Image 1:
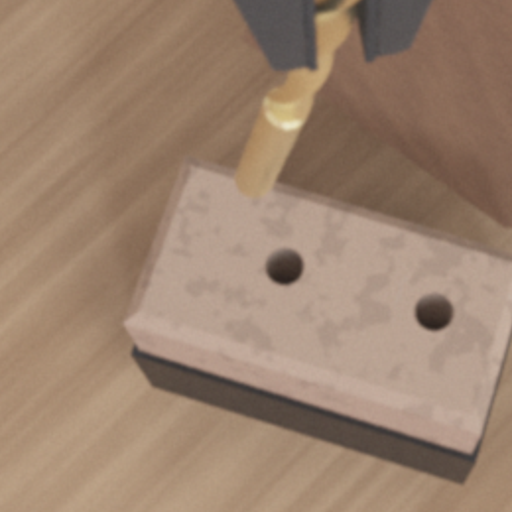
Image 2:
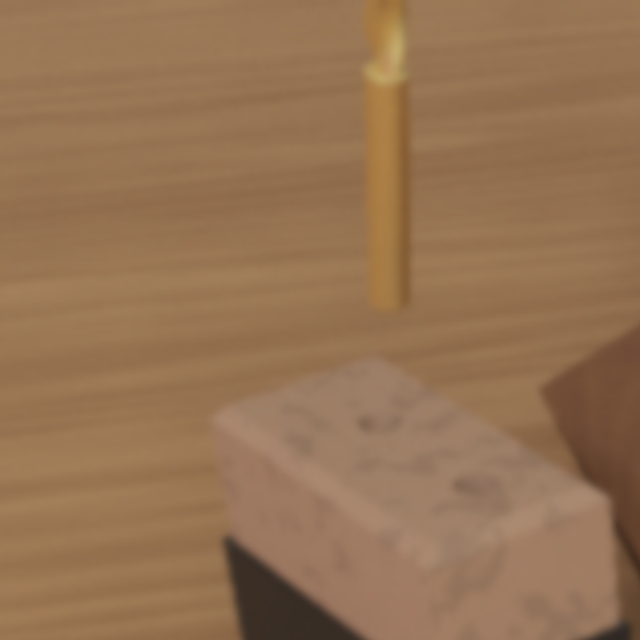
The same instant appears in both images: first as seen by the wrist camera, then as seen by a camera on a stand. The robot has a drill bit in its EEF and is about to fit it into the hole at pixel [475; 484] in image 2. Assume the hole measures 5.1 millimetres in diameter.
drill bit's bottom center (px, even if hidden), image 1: (253, 180)
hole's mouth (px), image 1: (434, 312)
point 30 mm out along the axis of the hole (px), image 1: (449, 246)
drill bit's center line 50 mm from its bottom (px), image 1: (320, 30)
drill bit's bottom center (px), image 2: (390, 303)
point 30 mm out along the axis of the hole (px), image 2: (445, 221)
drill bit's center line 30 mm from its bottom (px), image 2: (386, 56)
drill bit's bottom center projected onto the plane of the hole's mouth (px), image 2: (401, 389)
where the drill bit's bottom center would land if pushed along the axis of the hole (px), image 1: (258, 207)
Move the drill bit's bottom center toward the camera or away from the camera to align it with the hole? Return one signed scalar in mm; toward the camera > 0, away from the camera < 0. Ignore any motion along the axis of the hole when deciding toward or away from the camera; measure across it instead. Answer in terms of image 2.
25.5
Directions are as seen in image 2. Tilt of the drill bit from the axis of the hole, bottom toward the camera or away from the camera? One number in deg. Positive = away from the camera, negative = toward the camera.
9
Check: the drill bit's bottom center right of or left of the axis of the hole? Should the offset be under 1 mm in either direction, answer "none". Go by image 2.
left
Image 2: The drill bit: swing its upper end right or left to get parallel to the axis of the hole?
left
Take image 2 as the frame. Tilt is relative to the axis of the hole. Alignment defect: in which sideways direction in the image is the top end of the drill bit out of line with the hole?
Right
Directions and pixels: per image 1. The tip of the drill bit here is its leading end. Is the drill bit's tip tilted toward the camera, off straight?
No.
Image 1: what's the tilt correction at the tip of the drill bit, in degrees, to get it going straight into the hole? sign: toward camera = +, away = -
+3°
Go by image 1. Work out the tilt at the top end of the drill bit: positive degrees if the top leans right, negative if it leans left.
+10°
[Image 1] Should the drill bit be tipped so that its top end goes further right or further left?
left
